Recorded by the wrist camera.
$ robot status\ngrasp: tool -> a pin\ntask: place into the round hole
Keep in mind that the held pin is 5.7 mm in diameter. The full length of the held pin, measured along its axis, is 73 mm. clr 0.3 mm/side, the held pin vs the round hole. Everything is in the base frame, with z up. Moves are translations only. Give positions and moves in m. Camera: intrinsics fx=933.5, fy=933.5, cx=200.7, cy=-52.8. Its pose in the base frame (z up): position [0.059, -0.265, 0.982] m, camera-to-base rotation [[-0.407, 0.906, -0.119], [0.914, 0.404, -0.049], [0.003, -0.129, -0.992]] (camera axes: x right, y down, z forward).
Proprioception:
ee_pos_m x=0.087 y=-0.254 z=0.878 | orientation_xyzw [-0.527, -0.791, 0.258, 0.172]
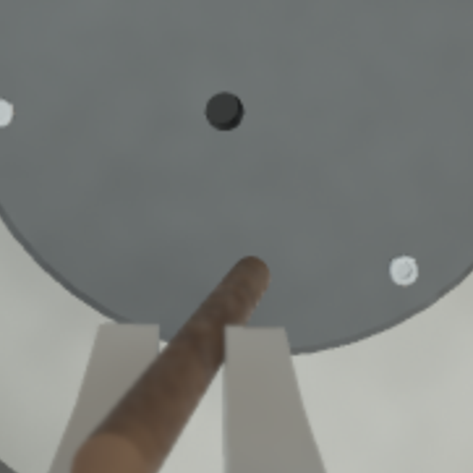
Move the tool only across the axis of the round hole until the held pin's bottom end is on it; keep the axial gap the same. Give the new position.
x=0.067 y=-0.267 z=0.878

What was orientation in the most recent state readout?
[-0.527, -0.791, 0.258, 0.172]
